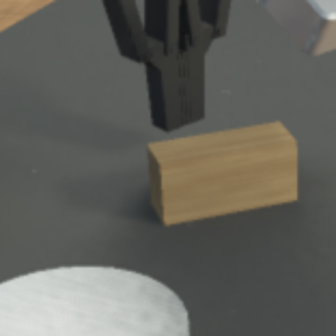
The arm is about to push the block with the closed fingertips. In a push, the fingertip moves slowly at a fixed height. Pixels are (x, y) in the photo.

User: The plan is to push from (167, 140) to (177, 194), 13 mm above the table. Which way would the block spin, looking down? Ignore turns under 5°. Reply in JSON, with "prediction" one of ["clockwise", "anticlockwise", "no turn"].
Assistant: {"prediction": "anticlockwise"}
